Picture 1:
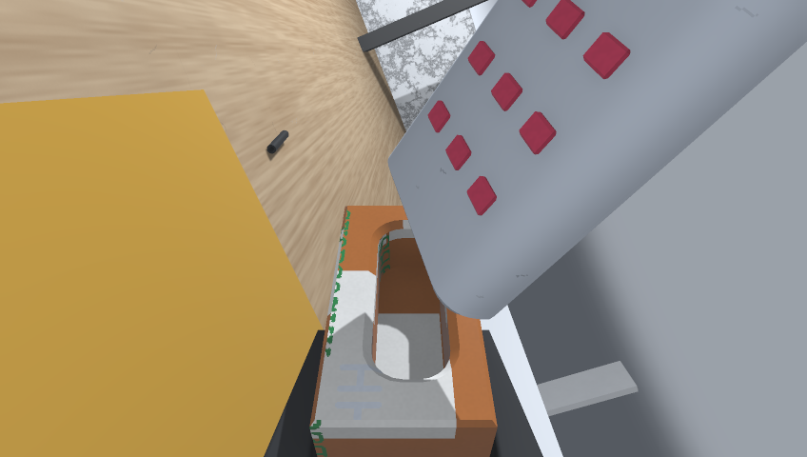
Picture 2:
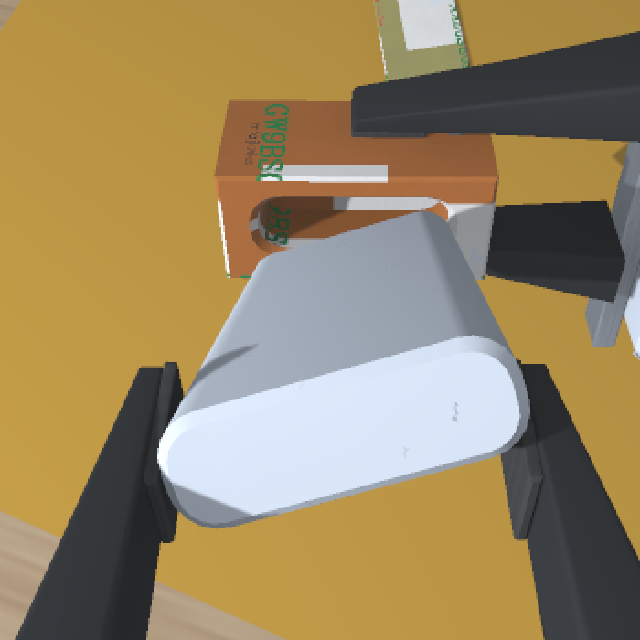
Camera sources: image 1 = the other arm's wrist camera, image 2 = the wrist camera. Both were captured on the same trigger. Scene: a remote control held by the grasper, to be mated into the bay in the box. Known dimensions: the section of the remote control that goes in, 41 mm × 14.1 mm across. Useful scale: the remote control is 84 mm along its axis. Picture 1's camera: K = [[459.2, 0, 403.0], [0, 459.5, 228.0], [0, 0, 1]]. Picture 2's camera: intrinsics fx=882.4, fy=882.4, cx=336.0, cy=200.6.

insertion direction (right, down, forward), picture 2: [0.02, -0.65, 0.76]
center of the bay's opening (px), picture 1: [410, 286]
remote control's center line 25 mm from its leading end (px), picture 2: [351, 296]
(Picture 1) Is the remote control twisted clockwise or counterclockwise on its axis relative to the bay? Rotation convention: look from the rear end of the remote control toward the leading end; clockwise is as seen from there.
counterclockwise
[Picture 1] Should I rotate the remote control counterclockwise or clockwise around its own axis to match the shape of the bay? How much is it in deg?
17 degrees clockwise
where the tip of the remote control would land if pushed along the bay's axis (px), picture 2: [354, 213]
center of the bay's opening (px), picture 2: [353, 228]
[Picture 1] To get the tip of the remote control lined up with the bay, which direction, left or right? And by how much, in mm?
4 mm left
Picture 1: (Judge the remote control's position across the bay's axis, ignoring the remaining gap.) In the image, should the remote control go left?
Yes
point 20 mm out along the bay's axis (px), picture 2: [352, 295]
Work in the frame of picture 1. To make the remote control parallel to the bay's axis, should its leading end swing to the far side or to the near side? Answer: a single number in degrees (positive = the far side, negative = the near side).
3
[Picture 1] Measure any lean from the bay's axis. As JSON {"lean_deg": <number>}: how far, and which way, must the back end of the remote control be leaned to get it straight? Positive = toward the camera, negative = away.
{"lean_deg": 3}
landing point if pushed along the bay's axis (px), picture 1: [430, 287]
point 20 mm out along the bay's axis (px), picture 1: [411, 212]
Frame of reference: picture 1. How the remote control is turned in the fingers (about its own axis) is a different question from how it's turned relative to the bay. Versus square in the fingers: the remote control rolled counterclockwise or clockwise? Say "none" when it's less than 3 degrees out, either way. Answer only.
counterclockwise
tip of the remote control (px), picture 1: [433, 230]
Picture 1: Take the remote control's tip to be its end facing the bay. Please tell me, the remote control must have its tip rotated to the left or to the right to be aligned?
To the right.
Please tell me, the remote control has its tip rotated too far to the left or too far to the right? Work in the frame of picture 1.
Too far to the left.
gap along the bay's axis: 16 mm
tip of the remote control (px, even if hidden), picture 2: [353, 264]
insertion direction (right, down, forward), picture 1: [0.00, 0.77, 0.64]
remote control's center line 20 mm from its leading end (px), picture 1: [501, 152]
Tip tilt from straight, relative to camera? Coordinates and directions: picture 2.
32° away from the camera.
